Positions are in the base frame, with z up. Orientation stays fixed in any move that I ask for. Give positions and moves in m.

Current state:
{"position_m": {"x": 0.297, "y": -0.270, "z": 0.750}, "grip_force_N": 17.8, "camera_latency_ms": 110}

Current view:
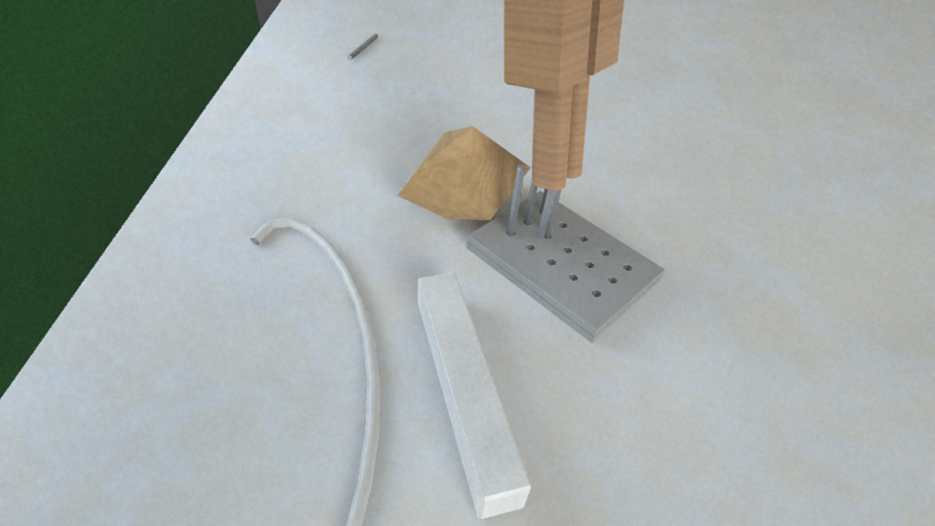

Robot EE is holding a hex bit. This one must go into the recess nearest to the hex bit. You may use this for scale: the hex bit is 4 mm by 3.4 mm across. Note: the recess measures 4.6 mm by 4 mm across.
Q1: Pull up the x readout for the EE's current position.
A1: 0.297
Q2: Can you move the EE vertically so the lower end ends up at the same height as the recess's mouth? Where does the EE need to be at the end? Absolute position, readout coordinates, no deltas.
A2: {"x": 0.297, "y": -0.270, "z": 0.739}
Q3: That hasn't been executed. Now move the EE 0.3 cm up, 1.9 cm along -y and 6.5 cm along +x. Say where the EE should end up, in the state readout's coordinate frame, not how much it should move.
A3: {"x": 0.362, "y": -0.289, "z": 0.753}
